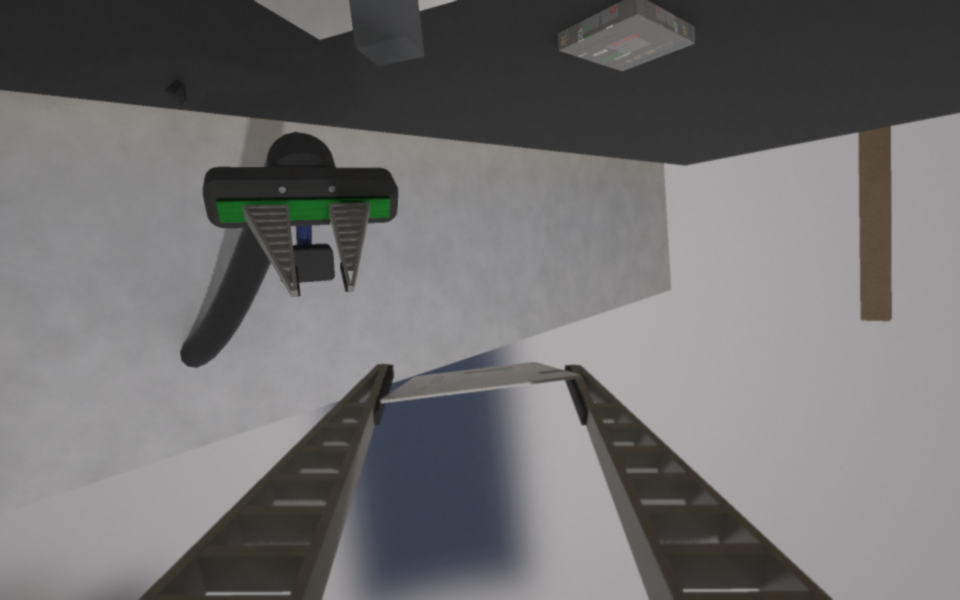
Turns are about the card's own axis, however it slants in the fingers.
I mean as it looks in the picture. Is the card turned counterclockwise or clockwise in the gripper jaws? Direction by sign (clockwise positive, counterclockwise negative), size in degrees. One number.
-7
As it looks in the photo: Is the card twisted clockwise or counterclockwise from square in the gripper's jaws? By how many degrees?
counterclockwise, 7°
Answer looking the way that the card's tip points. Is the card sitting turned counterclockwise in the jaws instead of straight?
yes
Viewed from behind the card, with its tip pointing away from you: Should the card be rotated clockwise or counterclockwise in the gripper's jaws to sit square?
clockwise
